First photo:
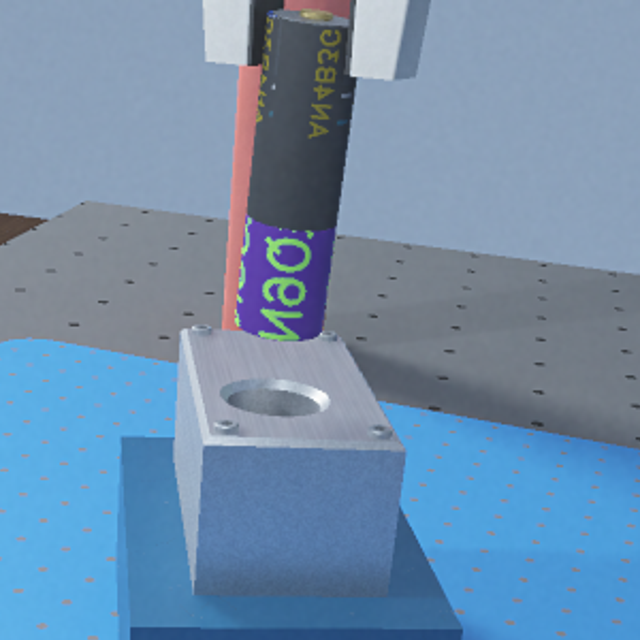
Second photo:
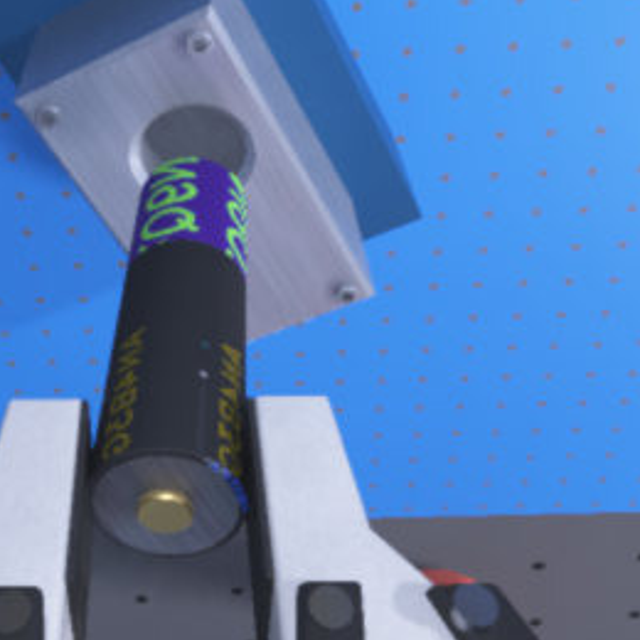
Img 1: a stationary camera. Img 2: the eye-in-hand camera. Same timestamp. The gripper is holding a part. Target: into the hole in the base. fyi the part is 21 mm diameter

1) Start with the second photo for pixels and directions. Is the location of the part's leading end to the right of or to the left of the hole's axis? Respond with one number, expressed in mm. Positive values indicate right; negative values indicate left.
0.2
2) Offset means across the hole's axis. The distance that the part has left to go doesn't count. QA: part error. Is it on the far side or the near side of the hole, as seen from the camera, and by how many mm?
Near side, 1.3 mm
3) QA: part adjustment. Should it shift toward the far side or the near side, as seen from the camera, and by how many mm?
Far side, 1.3 mm
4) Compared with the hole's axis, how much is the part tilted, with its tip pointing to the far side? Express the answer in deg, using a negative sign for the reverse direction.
2
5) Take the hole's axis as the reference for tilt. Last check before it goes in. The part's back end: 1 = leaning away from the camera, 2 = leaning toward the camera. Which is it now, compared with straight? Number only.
2
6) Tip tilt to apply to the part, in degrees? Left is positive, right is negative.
+3°
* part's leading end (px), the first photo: [278, 326]
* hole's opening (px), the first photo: [274, 396]
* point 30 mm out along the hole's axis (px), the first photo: [285, 277]
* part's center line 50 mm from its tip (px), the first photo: [304, 113]
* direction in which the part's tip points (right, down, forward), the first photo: [-0.13, 0.88, 0.46]
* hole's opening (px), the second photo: [192, 156]
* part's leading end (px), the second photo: [192, 202]
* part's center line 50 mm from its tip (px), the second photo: [175, 391]
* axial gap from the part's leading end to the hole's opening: 18.2 mm
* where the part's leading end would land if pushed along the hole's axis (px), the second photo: [192, 151]
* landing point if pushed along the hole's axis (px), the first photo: [272, 398]
